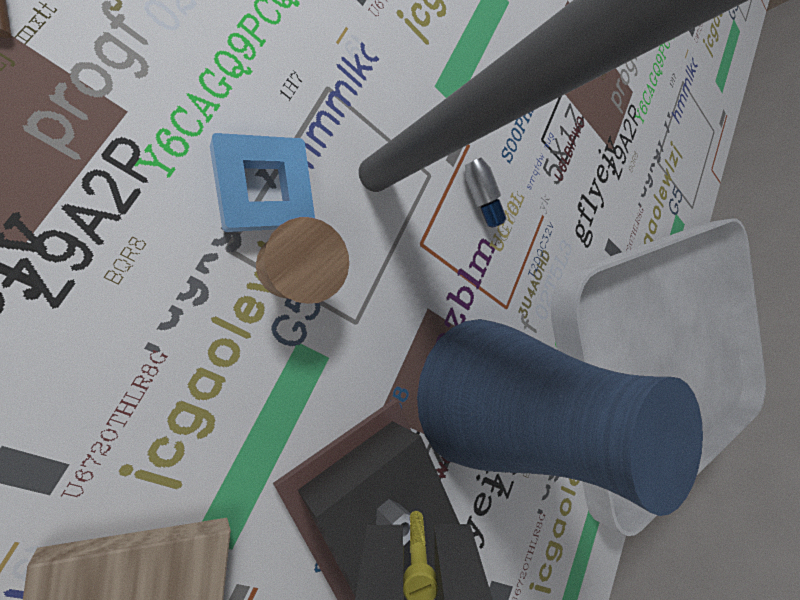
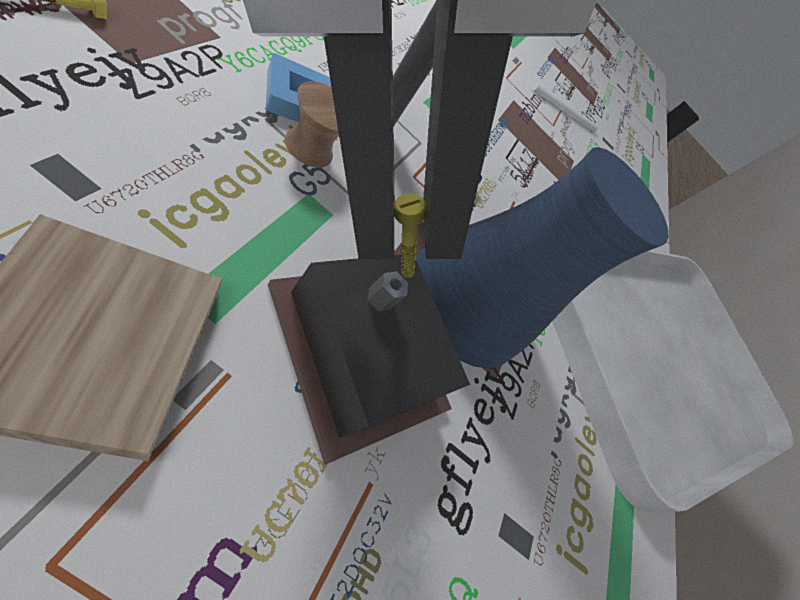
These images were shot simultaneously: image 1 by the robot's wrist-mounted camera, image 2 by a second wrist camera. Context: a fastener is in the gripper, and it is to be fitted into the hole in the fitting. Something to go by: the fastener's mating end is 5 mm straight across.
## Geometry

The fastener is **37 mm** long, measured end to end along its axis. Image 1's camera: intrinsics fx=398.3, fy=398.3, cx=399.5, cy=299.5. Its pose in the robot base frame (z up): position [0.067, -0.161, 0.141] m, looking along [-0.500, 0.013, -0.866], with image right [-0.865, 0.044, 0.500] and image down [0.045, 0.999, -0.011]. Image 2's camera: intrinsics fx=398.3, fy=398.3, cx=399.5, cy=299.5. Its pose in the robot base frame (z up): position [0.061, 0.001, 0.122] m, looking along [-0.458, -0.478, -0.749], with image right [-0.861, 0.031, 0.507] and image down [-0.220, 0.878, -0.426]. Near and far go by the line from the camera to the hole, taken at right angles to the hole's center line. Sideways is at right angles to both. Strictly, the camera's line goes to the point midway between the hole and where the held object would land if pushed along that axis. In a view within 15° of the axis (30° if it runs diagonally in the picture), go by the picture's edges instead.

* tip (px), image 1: x=416, y=517
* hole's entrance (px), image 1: x=403, y=529
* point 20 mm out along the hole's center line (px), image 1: x=435, y=559
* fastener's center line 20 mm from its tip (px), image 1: x=418, y=552
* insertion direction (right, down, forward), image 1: [-0.50, 0.01, 0.87]
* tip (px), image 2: x=407, y=272
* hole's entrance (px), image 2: x=395, y=284
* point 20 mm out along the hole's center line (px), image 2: x=425, y=256
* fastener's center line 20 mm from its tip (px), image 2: x=409, y=239
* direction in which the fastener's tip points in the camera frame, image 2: [0.00, 0.49, 0.87]
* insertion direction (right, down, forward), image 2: [-0.51, 0.43, 0.75]
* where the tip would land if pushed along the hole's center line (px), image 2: x=403, y=276
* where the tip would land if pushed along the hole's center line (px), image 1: x=411, y=513

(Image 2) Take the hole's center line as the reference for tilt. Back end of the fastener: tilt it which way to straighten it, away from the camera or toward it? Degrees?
Away from the camera, 20°

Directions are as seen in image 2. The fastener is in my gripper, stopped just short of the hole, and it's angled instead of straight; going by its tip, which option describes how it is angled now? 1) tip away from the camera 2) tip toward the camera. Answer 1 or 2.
1

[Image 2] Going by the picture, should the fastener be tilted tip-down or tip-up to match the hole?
tip-up

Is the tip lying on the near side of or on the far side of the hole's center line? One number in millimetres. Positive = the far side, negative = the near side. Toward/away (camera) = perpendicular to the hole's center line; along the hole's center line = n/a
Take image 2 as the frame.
6

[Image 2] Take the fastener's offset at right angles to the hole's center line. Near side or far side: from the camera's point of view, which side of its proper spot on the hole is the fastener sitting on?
Far side
